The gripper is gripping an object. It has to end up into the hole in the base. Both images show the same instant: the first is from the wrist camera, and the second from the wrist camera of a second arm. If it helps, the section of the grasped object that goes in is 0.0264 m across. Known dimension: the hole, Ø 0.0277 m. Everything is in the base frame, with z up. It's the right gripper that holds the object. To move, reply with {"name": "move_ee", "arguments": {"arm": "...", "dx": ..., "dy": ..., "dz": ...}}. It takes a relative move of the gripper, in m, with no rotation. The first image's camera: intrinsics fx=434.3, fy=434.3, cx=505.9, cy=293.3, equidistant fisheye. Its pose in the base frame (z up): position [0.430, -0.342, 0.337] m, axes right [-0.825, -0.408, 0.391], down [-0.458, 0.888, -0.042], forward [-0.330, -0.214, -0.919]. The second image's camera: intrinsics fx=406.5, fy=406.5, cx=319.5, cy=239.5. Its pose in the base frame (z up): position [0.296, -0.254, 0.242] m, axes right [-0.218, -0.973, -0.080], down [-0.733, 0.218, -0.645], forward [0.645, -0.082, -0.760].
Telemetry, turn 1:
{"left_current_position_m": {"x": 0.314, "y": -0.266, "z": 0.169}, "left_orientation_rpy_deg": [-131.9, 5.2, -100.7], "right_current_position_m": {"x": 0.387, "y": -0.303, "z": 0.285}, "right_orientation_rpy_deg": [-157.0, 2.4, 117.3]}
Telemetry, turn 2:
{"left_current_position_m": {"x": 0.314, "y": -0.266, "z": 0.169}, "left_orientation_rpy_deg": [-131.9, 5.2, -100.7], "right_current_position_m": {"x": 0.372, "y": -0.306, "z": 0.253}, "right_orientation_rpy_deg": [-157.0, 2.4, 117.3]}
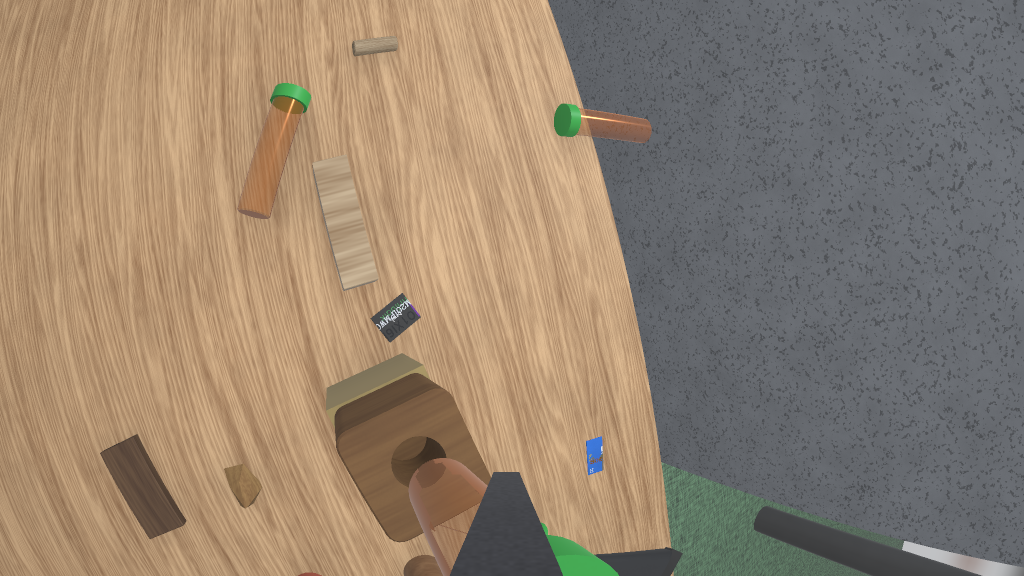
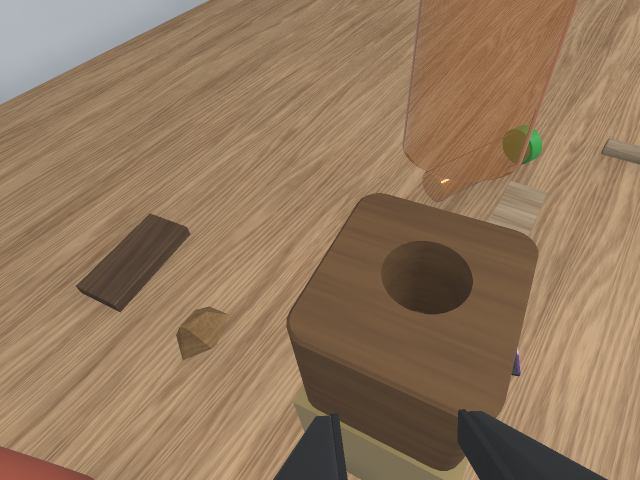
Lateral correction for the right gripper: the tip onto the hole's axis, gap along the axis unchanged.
{"name": "move_ee", "arguments": {"arm": "right", "dx": -0.002, "dy": 0.003, "dz": 0.000}}
